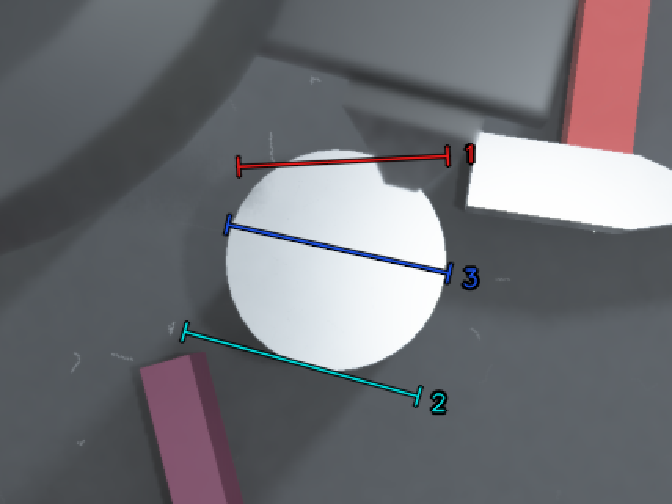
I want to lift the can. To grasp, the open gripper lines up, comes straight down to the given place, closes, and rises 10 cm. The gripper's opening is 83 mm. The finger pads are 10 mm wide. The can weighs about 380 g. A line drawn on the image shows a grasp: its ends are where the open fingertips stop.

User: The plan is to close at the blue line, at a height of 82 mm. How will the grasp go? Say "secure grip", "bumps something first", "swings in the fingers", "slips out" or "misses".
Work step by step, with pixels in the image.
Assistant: Open fingertips: (227, 224) and (449, 273)
Way in: clear.
The fingers overlap it by 28 mm from their tips.
Width at the pads: 73 mm
Once gripped, the pads press on it head-on.
Weight: about 380 g
Center of mass: (346, 265), 5 mm horizontally from the middle of where it's gripped
The pads can hold that.
Answer: secure grip
